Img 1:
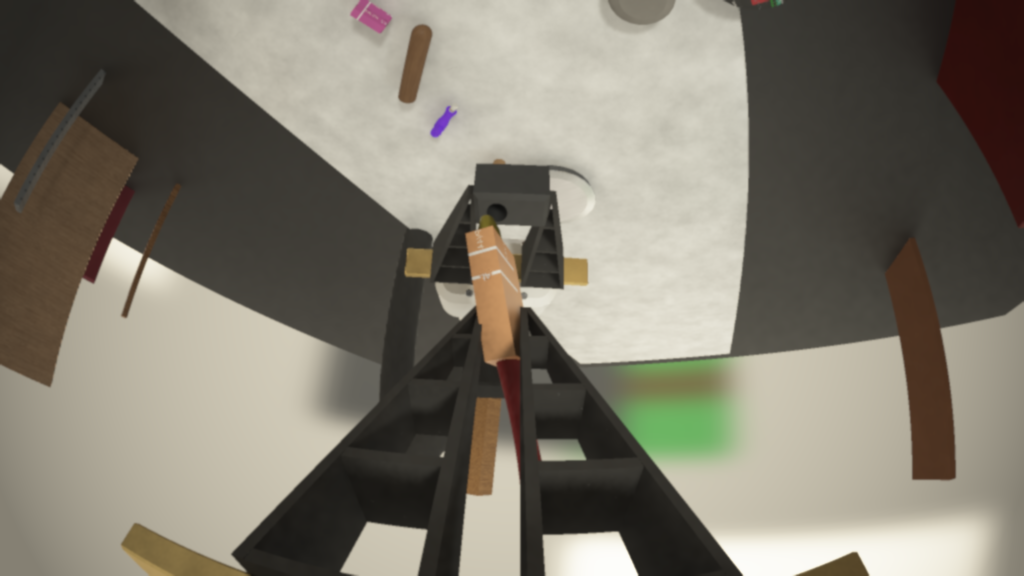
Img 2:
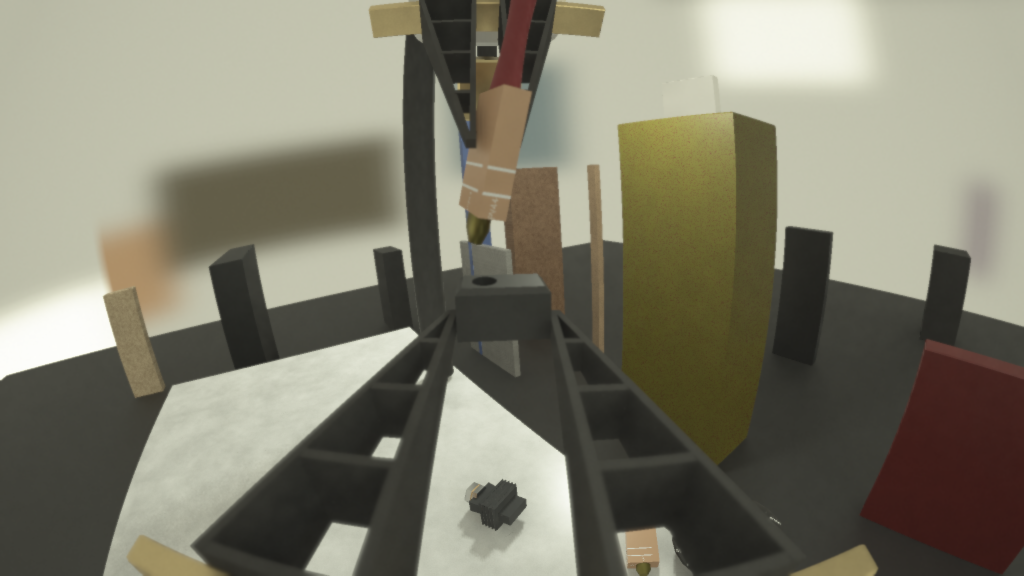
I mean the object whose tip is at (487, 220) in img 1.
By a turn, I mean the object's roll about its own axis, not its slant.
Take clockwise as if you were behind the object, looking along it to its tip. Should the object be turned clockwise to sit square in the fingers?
Yes
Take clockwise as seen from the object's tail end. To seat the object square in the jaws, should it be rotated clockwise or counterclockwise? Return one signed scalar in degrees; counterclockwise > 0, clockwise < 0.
-16
